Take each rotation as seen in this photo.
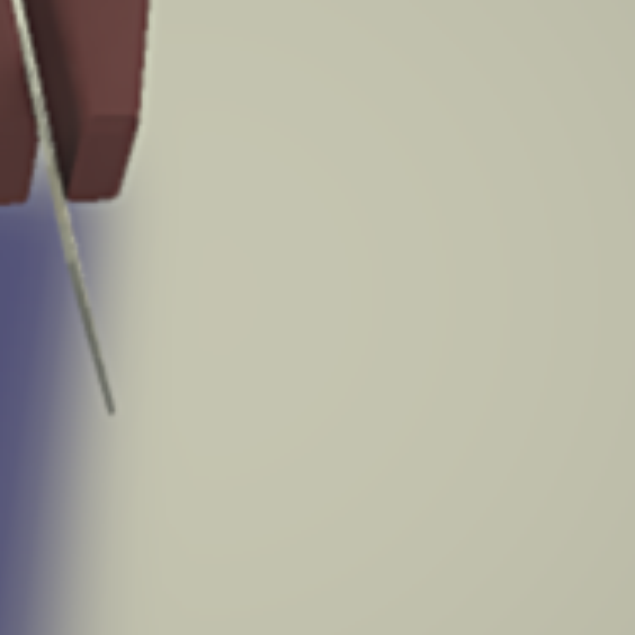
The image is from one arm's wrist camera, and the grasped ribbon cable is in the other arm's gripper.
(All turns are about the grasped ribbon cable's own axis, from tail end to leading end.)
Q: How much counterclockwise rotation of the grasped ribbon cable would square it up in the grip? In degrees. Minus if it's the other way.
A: -18
